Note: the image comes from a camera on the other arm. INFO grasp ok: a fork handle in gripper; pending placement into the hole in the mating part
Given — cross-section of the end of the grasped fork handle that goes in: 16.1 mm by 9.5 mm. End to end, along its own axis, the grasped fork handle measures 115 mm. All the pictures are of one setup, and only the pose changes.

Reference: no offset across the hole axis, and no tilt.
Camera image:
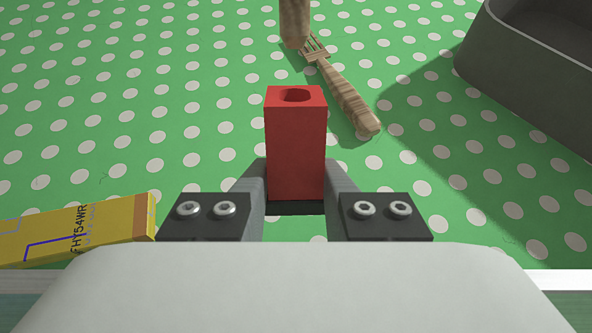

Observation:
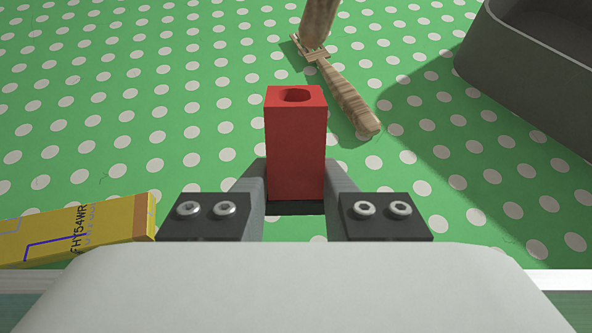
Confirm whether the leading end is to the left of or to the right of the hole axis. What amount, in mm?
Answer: 5 mm right
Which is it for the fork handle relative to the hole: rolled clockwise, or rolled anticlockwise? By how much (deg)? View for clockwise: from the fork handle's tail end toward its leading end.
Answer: 11° clockwise
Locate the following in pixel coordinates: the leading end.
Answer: [308, 46]

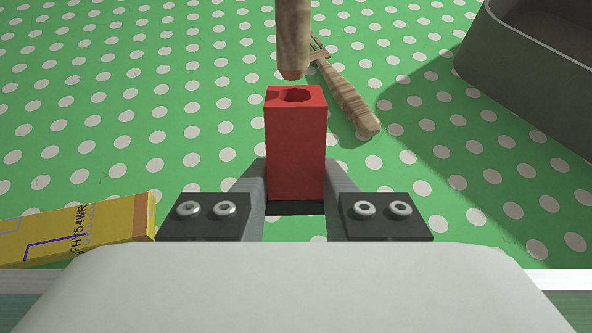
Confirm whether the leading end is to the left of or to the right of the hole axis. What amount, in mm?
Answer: 0 mm
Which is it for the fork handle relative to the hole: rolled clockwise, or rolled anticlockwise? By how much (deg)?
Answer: 19° clockwise
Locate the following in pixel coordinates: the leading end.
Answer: [293, 77]

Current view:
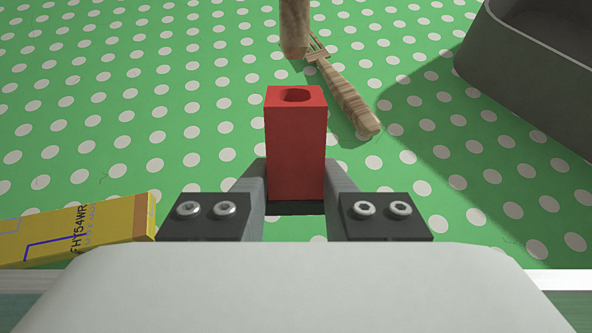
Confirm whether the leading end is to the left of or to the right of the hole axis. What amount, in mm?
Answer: 0 mm
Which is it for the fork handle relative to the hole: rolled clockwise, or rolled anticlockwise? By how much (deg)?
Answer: 6° anticlockwise
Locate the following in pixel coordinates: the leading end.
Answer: [294, 59]

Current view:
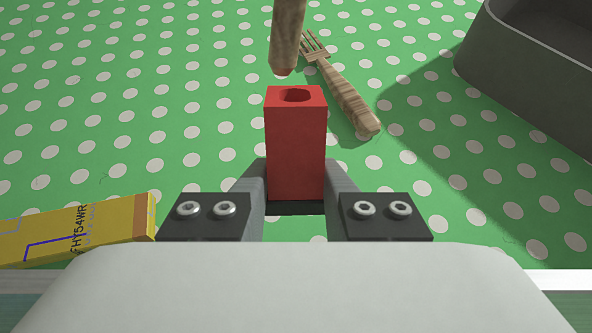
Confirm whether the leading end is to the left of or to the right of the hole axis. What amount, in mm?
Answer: 4 mm left
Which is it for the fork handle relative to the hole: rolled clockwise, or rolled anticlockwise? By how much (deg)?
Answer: 4° clockwise
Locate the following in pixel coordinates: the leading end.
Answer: [281, 70]

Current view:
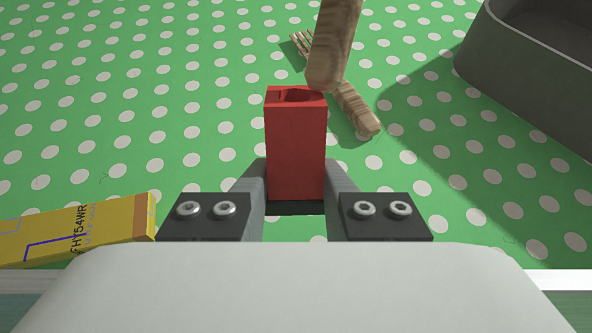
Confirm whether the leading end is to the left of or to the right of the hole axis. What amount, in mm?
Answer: 9 mm right
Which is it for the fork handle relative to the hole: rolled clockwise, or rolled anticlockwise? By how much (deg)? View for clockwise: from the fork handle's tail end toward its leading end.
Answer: 30° anticlockwise
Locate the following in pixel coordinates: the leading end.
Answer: [319, 90]

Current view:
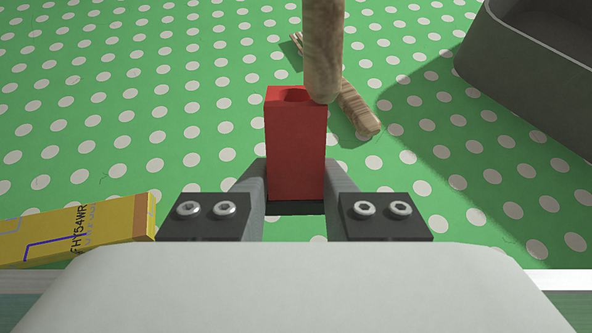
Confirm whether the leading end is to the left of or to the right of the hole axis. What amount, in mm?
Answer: 9 mm right
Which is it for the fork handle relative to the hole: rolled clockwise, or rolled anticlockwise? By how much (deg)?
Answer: 15° anticlockwise
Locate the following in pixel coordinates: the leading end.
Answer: [321, 99]

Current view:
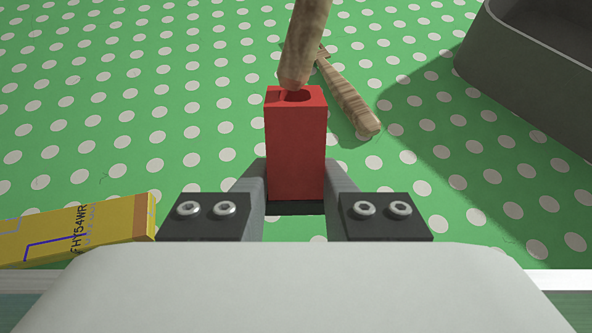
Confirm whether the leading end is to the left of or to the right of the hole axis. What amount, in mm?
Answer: 2 mm left
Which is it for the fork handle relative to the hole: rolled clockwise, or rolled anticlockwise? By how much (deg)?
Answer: 20° clockwise
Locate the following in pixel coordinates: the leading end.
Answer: [289, 88]
